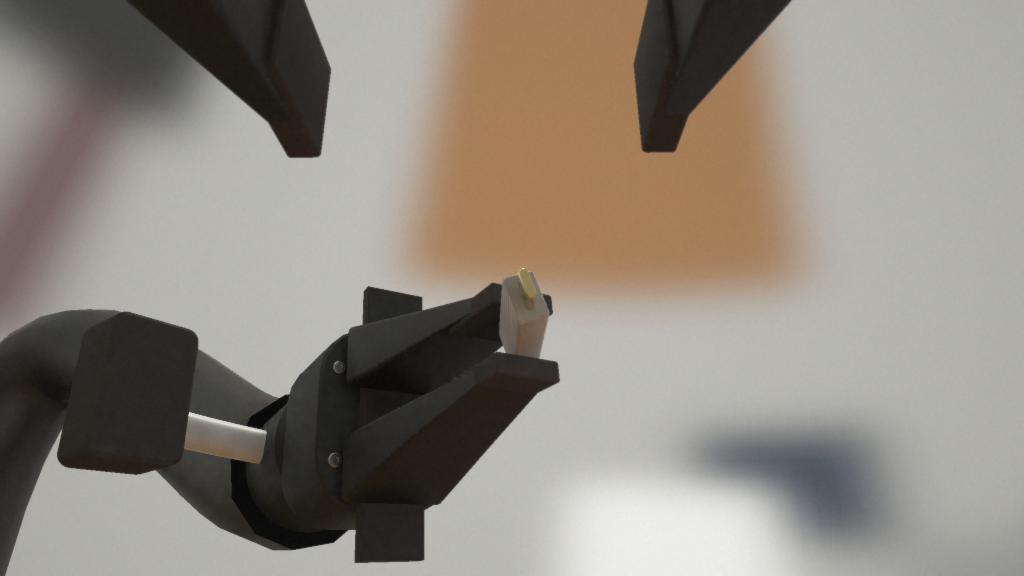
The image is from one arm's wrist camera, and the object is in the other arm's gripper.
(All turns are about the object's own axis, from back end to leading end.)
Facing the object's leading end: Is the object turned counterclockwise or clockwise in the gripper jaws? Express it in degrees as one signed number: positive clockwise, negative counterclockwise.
-15.1
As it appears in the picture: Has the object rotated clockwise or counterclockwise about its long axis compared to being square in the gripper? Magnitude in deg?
Counterclockwise, 15.1 degrees
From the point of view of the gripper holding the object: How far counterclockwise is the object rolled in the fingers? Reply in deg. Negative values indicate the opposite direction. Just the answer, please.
-15.1
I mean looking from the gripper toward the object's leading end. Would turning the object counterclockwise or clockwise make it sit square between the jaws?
Counterclockwise
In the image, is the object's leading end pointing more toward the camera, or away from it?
Toward
